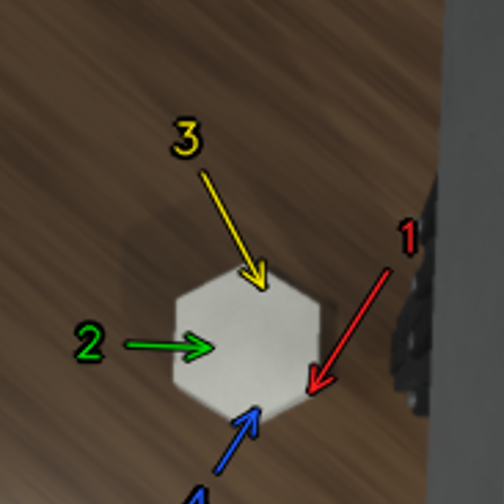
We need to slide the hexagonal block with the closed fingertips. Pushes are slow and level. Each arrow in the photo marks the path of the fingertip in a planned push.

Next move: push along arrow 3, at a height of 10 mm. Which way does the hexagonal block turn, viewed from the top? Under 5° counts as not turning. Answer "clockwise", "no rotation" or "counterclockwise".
clockwise
